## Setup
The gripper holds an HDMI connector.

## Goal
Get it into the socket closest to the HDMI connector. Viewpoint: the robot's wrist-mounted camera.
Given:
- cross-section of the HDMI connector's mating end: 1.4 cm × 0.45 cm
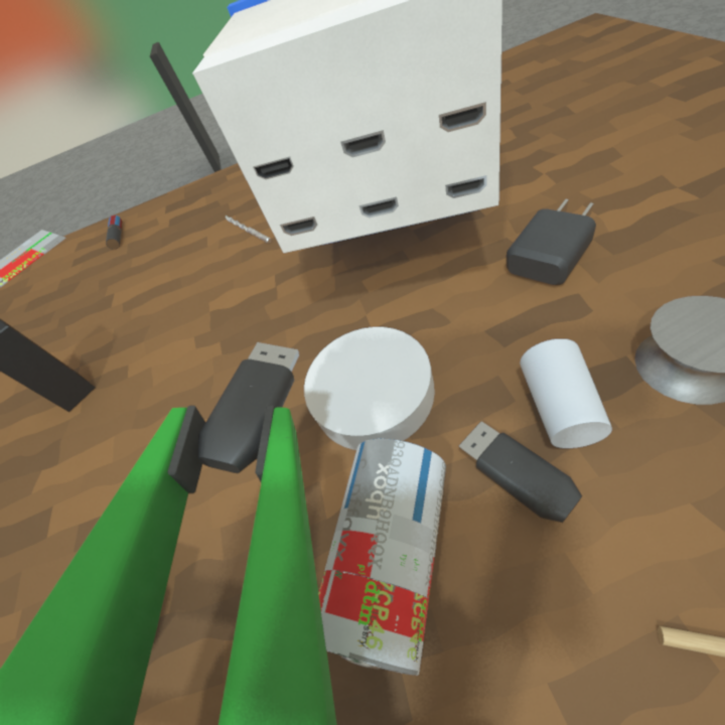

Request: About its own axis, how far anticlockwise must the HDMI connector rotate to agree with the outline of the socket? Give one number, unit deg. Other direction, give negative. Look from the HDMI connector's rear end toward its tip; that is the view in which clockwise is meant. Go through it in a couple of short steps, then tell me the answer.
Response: Across its tip, its midline runs from (259, 346) to (299, 354)
Matched to the socket, that would run from (260, 350) to (297, 350)
So it's rolled about 14° clockwise
Answer: 14
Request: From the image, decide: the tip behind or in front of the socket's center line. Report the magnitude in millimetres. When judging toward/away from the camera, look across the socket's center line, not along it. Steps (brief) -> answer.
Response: Tip at (278, 350), socket at (299, 226)
Gap along the axis ≈ 70.9 mm
Pushed straight in, it lands at (299, 224)
Its miss has a component of 2.3 px toward the viewer
Scale that way ≈ 1.96 px/mm
Offset = 2.3 / 1.96 = 1.2 mm
Answer: in front, 1.2 mm
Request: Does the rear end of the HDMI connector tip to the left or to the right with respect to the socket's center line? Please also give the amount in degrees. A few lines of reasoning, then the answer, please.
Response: Tip at (278, 350)
30 mm back along its center line: (239, 426)
If it were straight, that would be at (265, 432)
The difference has a component of 26.5 px to the left
At about 3.66 px/mm, that's 26.5 / 3.66 = 7.2 mm
Its rear end leans asin(7.2 / 30) = 14° that way, so its tip points to the right
Answer: left, 14°
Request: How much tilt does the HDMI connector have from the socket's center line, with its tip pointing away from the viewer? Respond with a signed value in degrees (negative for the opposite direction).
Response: 0
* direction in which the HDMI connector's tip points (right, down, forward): [0.23, -0.73, 0.64]
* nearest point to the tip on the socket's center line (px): (279, 352)
